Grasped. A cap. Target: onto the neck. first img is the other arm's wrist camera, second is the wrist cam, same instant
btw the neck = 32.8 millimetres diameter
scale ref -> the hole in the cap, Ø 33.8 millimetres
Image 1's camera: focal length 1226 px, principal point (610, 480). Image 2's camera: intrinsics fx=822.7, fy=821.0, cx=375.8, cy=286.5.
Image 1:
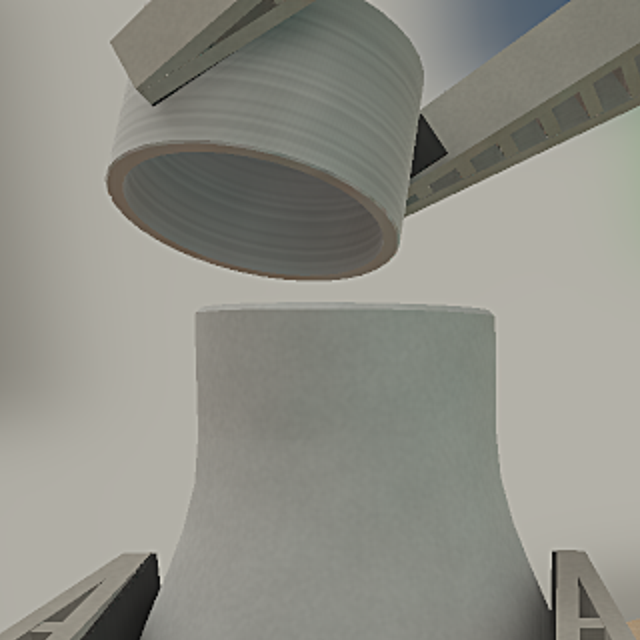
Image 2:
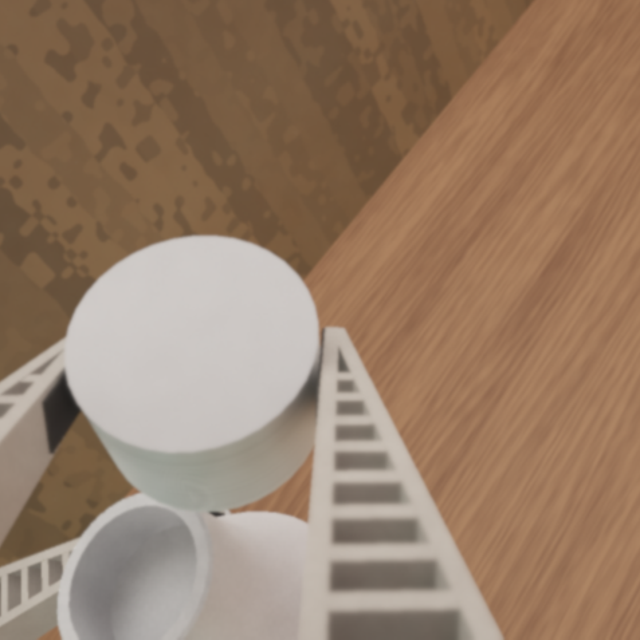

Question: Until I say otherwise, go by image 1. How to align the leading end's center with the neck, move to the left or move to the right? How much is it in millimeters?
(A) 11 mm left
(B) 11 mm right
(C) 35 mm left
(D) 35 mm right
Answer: B
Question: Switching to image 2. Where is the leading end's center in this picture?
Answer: (216, 407)
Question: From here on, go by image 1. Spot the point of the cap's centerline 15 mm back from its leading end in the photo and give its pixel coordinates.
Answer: (274, 121)
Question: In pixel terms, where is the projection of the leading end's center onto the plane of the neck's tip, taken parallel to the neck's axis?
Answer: (258, 320)
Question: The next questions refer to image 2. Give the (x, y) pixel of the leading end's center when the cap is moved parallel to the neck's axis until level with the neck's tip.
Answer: (251, 436)
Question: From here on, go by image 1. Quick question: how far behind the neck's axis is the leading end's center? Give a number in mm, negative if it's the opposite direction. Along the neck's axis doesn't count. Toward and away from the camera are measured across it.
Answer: 31
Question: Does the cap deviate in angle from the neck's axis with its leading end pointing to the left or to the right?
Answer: Left
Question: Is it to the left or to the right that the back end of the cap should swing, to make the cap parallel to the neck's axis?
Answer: Left
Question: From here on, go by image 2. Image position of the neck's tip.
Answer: (131, 578)
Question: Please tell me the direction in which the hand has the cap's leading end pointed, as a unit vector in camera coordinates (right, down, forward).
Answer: [-0.02, 0.56, 0.83]
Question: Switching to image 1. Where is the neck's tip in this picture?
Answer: (348, 310)
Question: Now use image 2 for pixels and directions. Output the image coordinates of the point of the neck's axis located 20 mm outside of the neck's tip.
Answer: (60, 548)
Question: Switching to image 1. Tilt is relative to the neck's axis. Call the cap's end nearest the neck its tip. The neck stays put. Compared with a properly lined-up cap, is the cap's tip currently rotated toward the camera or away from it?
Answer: The tip is rotated 19° toward the camera.
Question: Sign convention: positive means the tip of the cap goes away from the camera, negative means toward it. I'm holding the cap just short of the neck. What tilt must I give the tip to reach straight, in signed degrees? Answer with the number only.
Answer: 19
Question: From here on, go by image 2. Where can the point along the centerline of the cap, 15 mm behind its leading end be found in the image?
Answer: (203, 367)
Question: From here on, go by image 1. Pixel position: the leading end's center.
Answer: (256, 219)
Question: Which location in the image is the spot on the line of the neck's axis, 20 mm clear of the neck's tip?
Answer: (345, 128)
